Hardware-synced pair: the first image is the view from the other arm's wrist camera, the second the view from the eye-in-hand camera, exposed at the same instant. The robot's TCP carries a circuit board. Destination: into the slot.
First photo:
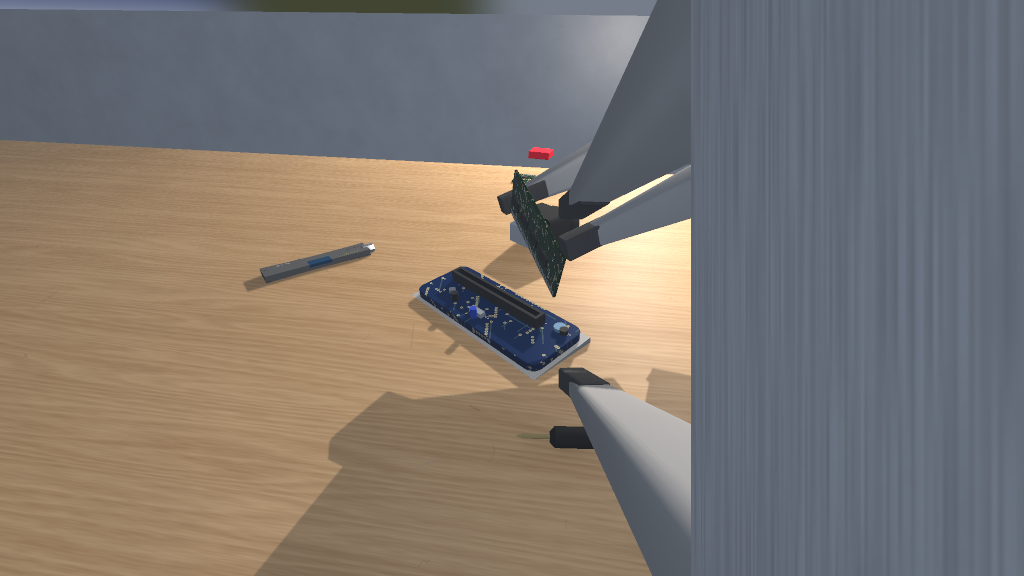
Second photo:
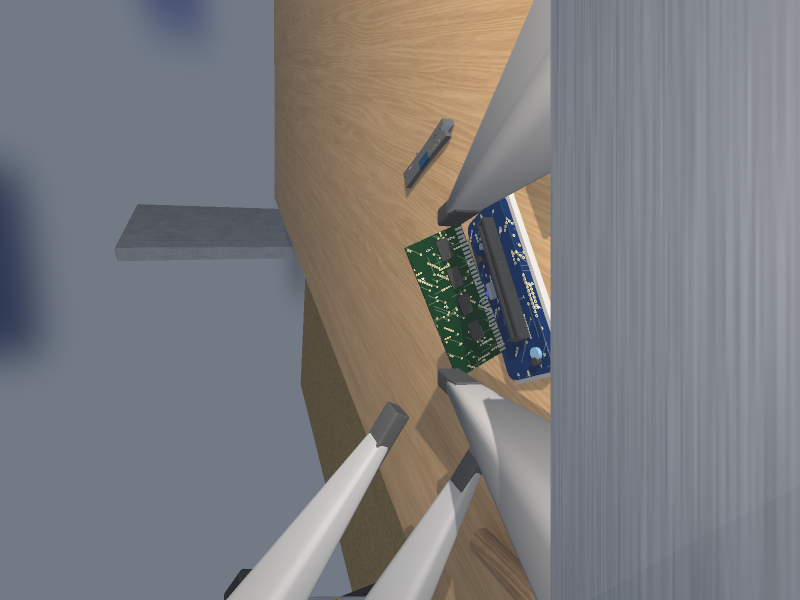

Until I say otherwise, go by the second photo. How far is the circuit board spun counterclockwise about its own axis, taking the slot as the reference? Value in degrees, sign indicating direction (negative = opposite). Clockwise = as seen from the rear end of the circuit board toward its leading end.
-24
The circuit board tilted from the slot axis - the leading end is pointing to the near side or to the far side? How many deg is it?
1° to the near side
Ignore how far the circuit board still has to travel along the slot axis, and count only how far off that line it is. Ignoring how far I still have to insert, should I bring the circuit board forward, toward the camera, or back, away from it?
I should bring it back.
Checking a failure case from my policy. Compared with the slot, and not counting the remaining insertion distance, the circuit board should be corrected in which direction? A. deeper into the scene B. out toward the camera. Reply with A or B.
A
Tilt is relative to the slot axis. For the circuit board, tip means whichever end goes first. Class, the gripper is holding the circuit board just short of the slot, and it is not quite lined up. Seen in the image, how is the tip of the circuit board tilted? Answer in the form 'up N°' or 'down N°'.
up 20°
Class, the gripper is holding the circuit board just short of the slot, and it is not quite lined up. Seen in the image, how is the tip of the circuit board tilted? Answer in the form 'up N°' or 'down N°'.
up 20°
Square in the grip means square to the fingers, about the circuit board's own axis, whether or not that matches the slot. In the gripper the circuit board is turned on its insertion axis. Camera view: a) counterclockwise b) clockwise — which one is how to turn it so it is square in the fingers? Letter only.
a
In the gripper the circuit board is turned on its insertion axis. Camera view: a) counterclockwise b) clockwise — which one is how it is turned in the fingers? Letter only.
b
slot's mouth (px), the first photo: [494, 290]
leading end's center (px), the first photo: [531, 251]
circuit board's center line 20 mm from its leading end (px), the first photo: [535, 225]
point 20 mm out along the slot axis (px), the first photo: [492, 260]
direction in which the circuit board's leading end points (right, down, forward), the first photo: [-0.08, 0.60, 0.80]
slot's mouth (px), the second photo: [496, 277]
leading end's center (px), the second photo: [483, 288]
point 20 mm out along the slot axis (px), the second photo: [465, 280]
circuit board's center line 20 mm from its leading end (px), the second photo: [450, 306]
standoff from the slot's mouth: 23 mm
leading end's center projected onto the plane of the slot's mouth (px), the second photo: [522, 284]
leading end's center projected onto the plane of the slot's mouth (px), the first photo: [531, 284]
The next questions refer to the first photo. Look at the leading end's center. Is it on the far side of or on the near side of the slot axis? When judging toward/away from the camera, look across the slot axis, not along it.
far side
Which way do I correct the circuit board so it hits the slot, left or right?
left
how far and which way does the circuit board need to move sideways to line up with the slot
22 mm left
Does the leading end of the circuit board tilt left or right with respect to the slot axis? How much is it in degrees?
7° left
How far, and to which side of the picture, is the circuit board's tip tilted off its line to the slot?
7° to the left
